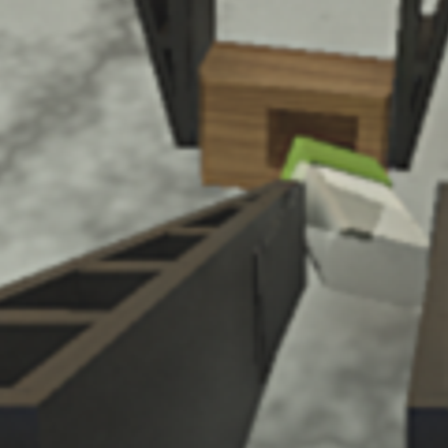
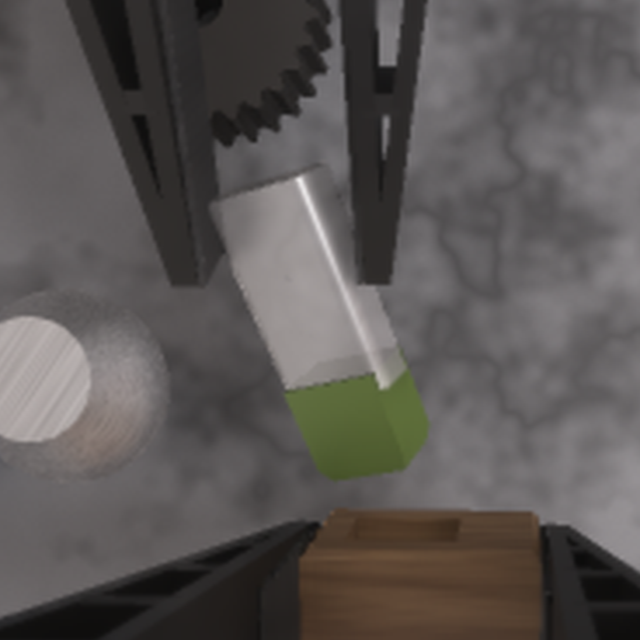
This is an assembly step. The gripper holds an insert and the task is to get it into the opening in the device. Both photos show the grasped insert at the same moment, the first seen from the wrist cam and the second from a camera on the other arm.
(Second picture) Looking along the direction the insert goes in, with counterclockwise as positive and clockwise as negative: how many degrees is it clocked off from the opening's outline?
-18°
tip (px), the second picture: (380, 461)
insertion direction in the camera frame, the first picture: [0.01, -0.48, 0.88]
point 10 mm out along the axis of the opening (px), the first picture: (304, 167)
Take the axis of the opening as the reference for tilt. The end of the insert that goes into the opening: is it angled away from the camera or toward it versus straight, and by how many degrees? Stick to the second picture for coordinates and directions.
Away from the camera, 10°
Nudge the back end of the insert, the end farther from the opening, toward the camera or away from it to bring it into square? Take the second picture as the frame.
Away from it
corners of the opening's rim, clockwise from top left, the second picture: (357, 516), (461, 518), (456, 541), (344, 540)
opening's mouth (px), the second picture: (405, 528)
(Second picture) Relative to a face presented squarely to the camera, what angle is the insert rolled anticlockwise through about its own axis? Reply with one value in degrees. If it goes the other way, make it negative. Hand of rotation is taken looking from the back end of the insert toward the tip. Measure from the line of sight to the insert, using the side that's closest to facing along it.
-33
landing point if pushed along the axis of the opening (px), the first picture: (331, 142)
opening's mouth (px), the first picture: (311, 142)
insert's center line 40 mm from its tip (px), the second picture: (284, 230)
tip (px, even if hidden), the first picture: (323, 171)
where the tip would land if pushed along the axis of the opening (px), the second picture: (381, 529)
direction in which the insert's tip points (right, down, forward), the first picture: [-0.33, -0.30, 0.90]
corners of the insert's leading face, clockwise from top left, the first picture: (299, 138), (363, 157), (346, 203), (281, 185)
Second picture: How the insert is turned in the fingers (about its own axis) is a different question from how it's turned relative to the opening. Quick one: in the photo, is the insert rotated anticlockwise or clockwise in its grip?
It's rotated clockwise in its grip.
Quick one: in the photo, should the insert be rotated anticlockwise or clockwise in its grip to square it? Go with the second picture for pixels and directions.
It should be rotated anticlockwise in its grip.
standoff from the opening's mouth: 11.8 mm
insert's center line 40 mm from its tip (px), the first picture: (370, 251)
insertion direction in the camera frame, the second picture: [-0.02, 0.97, 0.24]
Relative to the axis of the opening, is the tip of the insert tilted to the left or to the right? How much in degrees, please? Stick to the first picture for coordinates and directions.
left, 15 degrees
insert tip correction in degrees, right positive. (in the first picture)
15
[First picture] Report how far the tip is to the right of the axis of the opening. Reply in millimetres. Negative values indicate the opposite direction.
3.7
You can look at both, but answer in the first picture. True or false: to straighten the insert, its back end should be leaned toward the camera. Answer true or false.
false
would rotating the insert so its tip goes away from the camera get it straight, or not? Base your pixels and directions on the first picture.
no
